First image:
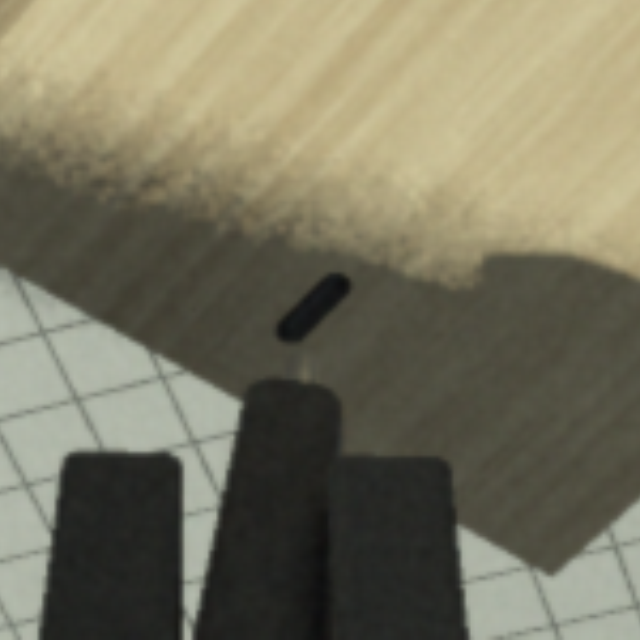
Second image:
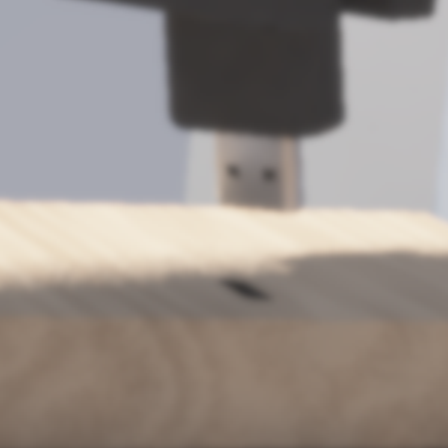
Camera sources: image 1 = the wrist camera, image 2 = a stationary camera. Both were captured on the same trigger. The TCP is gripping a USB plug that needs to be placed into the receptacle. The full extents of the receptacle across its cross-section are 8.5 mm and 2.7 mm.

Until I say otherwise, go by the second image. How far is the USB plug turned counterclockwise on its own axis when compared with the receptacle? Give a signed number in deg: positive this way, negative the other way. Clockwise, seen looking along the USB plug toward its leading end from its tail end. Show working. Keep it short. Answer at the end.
Across its leading end, its midline runs from (220, 203) to (302, 212)
Matched to the receptacle, that would run from (243, 198) to (279, 217)
So it's rolled about 36° counterclockwise
Final answer: 36
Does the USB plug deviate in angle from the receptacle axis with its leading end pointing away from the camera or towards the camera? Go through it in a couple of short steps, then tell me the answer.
If it were straight, the USB plug would be seen about 80° from end-on
It's seen about 76° from end-on
Its tail end leans 80 - 76 = 4° towards the camera, so its leading end points away from the camera
Final answer: Away
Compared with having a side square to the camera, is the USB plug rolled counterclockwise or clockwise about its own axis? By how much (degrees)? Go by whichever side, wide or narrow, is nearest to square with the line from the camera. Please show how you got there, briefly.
Across its leading end, its midline runs from (220, 203) to (302, 212)
Square to the camera, that would run from (212, 210) to (309, 205)
So it's rolled about 33° clockwise
Final answer: Clockwise, 33°
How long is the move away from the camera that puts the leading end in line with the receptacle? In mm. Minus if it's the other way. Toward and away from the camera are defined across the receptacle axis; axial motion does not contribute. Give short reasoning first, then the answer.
The second image: leading end at (261, 207), receptacle at (245, 289)
The first image: leading end at (303, 392), receptacle at (313, 308)
Let g be the gap along the axis, d the offset away from the second image's camera, and s the offset to the right in the second image
s ≈ 0.6 mm
In the second image it looks 7.0 mm out along the axis: 0.98 g + 0.2 d = 7.0
In the first image it looks -0.9 mm across the axis (right is positive): 0.87 d + 0.49 s = -0.9
Solving: g = 7.4 mm, d = -1.4 mm
Final answer: 1.4
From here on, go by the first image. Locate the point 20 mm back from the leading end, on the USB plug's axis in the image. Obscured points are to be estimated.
(267, 604)
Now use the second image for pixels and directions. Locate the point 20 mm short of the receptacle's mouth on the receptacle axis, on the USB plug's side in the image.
(267, 57)
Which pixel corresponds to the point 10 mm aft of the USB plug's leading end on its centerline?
(255, 91)
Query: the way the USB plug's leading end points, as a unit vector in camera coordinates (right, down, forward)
[0.05, 0.96, 0.29]
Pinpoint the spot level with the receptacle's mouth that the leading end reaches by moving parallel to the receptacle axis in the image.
(252, 293)
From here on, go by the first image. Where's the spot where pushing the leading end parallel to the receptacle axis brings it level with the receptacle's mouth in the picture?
(302, 320)
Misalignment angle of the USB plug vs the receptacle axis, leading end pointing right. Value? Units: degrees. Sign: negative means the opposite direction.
7
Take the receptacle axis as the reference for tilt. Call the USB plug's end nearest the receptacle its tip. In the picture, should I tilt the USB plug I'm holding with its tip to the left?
Yes
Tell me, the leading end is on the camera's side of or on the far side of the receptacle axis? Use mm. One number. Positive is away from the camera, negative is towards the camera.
1.2
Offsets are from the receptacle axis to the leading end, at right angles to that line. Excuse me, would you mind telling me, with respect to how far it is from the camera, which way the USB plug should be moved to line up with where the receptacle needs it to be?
Nearer the camera
